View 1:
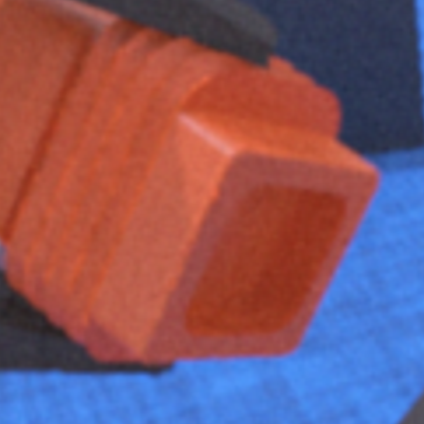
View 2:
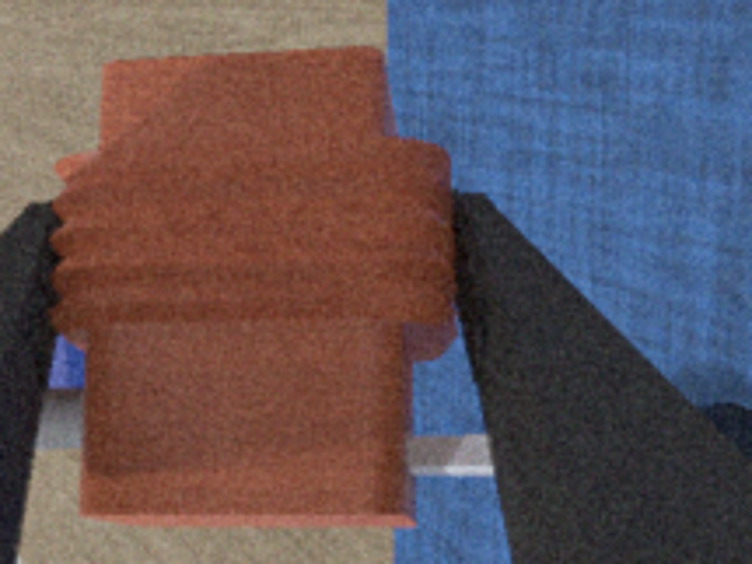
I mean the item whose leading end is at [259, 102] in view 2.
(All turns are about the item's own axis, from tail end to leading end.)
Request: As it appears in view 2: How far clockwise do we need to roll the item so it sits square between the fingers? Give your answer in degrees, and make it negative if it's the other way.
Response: 8.9
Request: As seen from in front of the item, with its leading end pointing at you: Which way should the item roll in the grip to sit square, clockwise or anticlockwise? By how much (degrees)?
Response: 8.9° anticlockwise
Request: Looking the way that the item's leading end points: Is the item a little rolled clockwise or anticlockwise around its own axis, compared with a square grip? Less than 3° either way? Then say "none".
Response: anticlockwise
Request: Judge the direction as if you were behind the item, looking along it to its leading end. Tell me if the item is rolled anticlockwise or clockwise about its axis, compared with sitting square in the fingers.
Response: anticlockwise
